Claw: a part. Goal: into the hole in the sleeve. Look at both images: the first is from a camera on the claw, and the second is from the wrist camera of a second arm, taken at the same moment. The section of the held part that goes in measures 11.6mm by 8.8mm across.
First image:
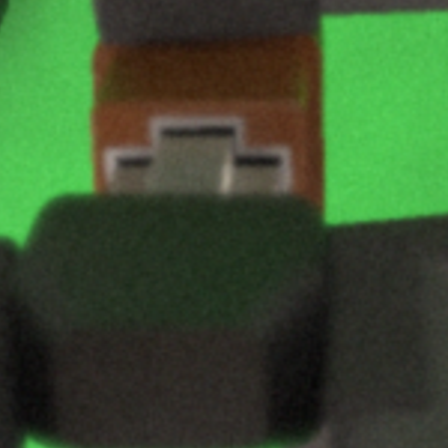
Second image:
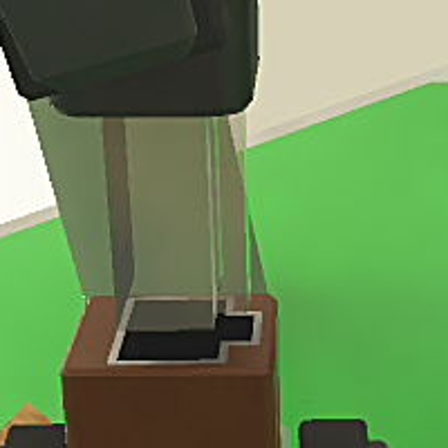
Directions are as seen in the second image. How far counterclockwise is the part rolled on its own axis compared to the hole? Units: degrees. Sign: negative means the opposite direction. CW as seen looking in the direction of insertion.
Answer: 0.0
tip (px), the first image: [197, 211]
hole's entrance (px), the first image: [199, 202]
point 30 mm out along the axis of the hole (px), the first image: [172, 363]
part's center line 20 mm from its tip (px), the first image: [177, 312]
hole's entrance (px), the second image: [174, 329]
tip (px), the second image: [172, 303]
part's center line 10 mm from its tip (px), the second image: [165, 163]
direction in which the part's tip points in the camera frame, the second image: [0.01, 0.88, 0.48]
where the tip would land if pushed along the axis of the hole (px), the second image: [174, 328]
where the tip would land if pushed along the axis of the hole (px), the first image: [199, 202]
